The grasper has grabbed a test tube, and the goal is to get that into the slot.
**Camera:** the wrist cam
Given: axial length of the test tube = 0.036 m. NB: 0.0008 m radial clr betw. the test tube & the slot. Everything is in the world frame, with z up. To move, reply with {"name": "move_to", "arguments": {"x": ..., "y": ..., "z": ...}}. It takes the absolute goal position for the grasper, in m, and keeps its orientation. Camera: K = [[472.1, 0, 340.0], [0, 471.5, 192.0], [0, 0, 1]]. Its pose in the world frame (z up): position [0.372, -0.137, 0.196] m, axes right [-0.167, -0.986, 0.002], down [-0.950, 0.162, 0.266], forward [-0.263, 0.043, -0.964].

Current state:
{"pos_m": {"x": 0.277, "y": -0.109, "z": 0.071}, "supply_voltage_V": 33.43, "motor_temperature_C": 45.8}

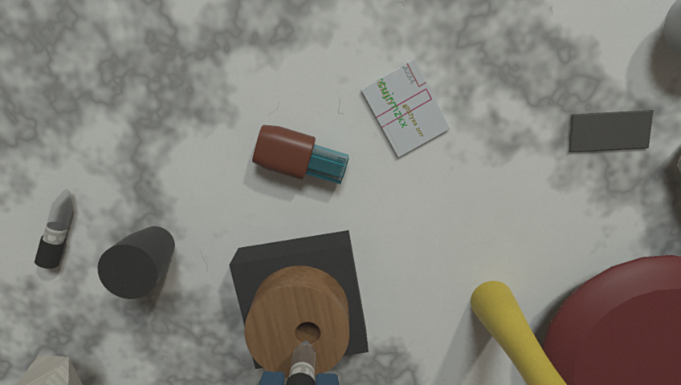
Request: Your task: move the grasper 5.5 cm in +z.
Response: {"name": "move_to", "arguments": {"x": 0.277, "y": -0.109, "z": 0.126}}
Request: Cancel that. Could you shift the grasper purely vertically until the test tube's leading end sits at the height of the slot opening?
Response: {"name": "move_to", "arguments": {"x": 0.277, "y": -0.109, "z": 0.064}}
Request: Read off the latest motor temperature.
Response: 45.8 C
